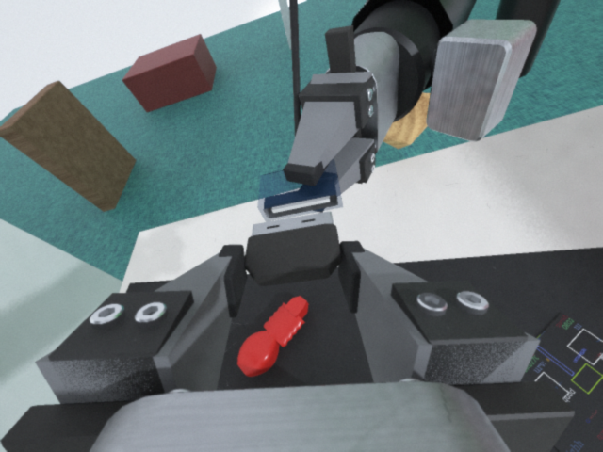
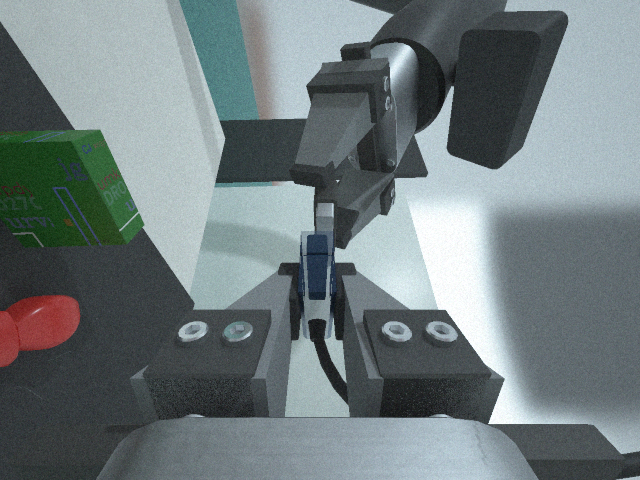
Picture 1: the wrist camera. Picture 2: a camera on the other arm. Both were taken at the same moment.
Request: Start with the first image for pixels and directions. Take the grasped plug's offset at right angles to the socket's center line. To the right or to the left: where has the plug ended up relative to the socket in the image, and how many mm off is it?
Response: To the left, 3.6 mm
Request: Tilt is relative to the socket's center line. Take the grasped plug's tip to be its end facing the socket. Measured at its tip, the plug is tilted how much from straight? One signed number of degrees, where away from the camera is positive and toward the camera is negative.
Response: +3°
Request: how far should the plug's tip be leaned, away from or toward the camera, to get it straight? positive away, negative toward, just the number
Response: -3°
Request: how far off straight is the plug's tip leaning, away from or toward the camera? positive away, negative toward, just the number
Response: +3°
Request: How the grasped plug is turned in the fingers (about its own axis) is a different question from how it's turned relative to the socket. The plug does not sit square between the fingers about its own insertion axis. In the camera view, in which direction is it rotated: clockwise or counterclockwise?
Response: Counterclockwise
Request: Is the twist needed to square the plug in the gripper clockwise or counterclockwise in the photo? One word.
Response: clockwise
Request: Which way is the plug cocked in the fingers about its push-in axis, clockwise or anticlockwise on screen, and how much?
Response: anticlockwise, 14°
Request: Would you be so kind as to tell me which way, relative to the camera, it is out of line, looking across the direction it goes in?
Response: Toward the camera
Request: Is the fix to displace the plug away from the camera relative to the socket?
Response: Yes
